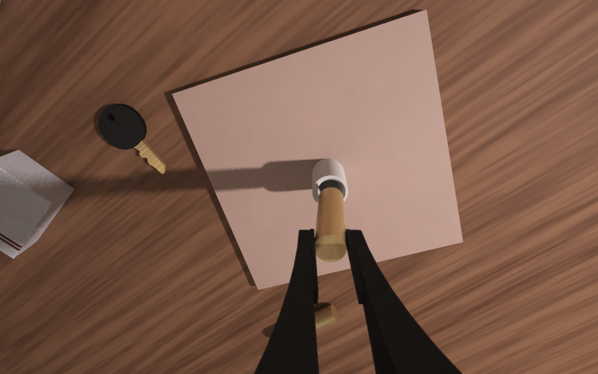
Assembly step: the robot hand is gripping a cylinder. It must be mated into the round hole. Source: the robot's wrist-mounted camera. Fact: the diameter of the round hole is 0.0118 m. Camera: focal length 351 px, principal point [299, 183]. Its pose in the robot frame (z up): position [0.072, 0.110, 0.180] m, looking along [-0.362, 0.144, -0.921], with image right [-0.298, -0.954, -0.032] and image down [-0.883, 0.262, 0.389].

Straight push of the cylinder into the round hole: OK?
No. Tilt the cylinder's back end 3° right, pivoting on its tip. Then guide it straight in.

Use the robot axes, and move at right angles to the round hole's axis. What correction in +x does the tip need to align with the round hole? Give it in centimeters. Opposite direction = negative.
0.00

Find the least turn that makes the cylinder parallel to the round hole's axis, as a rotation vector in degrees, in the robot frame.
[3, -1, 0]

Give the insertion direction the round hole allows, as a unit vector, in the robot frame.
[0.00, 0.00, -1.00]
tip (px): [331, 198]
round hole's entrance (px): [330, 192]
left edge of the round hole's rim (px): [317, 193]
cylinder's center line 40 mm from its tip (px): [330, 248]
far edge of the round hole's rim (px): [331, 203]
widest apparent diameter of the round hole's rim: 25 px
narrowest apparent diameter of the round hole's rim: 23 px
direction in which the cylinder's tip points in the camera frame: [0.09, -0.39, 0.92]
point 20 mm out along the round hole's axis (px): [332, 211]
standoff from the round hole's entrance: 0.71 cm
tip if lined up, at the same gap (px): [331, 198]
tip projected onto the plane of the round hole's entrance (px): [330, 192]
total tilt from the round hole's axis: 3°
